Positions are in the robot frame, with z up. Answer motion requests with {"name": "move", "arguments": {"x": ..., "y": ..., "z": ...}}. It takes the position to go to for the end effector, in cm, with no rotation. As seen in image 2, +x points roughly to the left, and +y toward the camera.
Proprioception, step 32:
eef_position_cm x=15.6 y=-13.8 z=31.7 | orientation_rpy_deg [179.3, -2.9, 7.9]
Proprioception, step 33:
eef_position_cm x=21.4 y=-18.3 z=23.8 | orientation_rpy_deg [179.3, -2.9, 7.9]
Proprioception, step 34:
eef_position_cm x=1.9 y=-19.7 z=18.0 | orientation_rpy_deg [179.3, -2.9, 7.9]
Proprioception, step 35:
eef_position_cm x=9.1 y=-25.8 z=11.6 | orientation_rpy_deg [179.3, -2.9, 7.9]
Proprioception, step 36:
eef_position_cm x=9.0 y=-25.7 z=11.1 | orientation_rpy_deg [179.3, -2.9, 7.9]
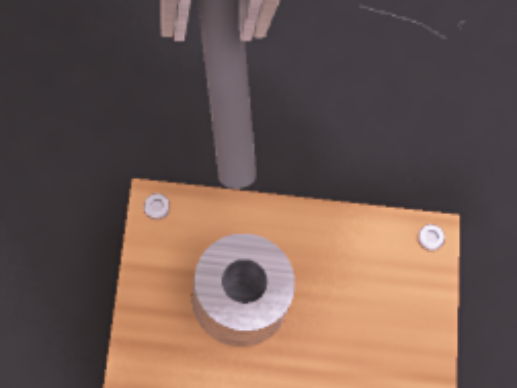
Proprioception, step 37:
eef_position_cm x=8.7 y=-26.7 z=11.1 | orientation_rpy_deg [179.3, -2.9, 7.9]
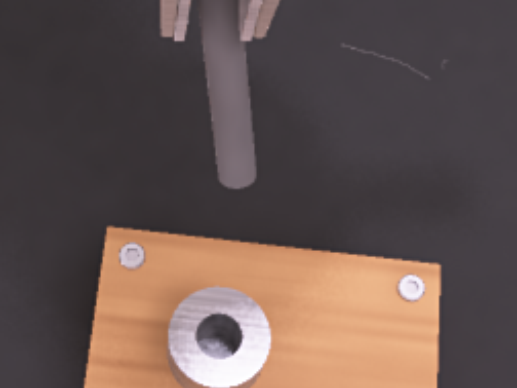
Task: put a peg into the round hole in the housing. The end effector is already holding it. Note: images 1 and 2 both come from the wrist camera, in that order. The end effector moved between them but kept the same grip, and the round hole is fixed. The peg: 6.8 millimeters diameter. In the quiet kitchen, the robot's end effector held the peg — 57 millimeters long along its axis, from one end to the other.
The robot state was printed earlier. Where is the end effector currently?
x=8.7 y=-26.7 z=11.1
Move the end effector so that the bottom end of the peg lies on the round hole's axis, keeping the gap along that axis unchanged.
{"name": "move", "arguments": {"x": 8.7, "y": -23.9, "z": 11.1}}
